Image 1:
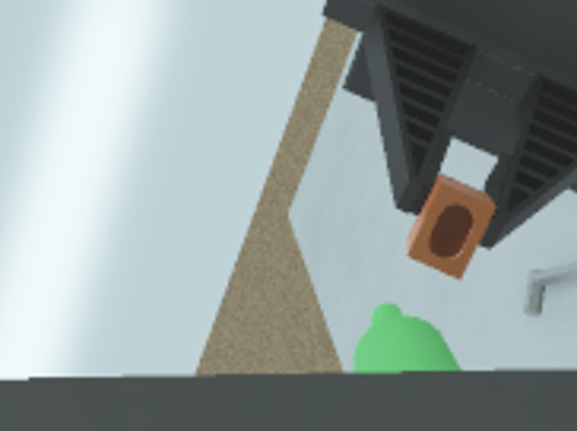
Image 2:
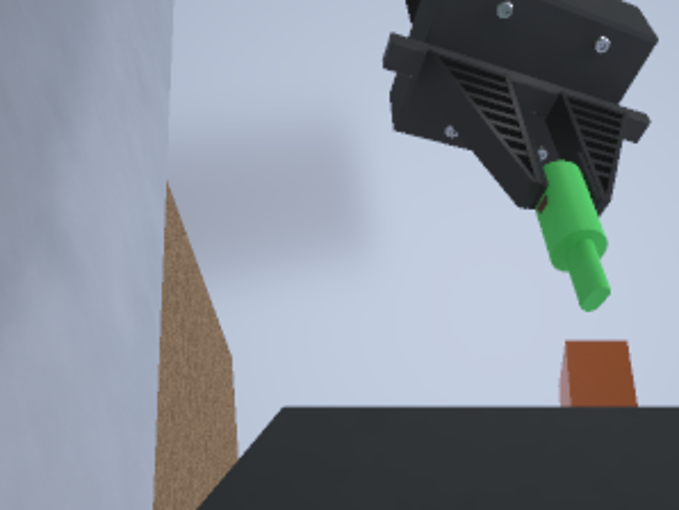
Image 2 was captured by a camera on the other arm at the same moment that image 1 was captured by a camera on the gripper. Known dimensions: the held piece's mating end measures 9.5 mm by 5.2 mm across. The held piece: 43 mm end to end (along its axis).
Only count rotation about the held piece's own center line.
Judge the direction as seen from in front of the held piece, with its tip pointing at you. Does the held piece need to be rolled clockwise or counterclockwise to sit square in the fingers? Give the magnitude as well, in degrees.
counterclockwise, 3 degrees
